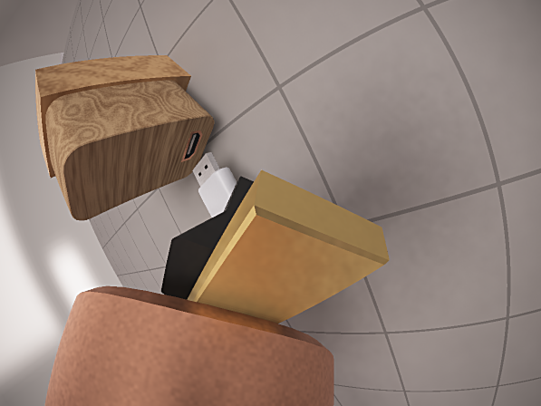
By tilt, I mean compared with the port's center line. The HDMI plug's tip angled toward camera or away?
toward
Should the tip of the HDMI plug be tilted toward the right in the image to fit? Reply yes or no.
no
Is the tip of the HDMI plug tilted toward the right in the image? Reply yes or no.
yes
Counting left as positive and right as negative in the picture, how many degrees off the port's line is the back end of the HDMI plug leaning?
14°
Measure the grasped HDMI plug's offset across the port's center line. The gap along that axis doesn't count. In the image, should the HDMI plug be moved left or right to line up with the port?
Right
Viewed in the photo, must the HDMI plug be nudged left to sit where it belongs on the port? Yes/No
No
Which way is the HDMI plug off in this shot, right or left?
It's off to the left.
